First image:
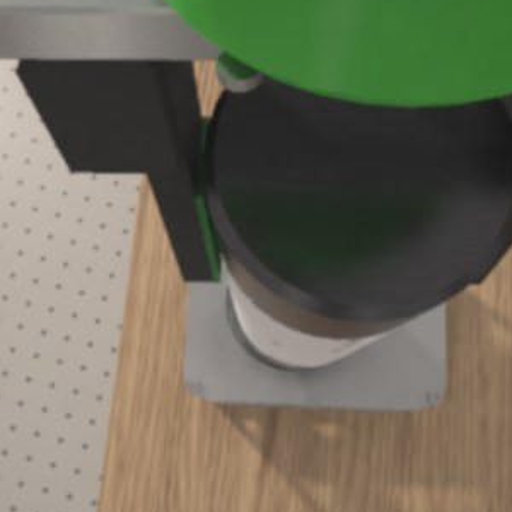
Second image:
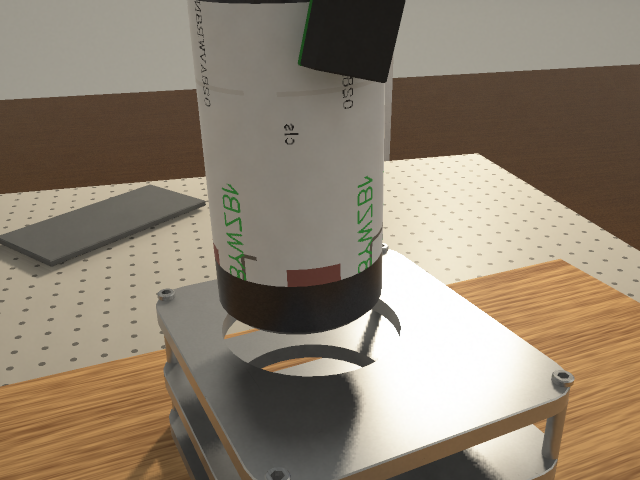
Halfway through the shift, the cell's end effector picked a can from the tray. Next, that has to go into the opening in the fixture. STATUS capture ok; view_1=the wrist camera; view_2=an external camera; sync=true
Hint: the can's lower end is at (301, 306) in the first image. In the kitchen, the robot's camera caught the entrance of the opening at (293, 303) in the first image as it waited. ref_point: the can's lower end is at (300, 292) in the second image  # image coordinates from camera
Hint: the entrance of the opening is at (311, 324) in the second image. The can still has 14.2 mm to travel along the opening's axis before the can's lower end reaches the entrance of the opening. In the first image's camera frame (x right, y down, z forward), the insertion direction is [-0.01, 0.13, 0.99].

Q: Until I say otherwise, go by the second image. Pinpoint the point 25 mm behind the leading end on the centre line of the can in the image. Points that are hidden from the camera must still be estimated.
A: (297, 220)
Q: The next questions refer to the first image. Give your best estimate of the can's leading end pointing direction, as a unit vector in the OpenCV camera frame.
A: [-0.03, 0.09, 1.00]
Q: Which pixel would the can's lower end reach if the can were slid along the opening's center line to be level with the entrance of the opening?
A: (298, 314)
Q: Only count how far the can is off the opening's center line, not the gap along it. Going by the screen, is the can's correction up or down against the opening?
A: The correction is up on the screen.
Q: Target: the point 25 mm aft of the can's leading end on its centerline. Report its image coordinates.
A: (307, 291)
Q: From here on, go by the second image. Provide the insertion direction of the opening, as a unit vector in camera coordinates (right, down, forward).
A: [0.01, 0.91, 0.41]
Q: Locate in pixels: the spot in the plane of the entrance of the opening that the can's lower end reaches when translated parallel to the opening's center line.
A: (301, 331)
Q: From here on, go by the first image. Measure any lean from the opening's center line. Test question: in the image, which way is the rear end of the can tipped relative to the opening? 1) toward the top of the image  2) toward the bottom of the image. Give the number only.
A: 2
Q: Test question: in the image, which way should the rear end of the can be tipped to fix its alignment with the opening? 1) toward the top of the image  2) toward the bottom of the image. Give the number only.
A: 1
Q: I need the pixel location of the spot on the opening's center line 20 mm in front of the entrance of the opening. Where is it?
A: (296, 290)
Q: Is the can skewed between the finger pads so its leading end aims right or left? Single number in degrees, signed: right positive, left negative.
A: -2
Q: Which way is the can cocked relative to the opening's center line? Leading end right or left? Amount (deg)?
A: 1° left
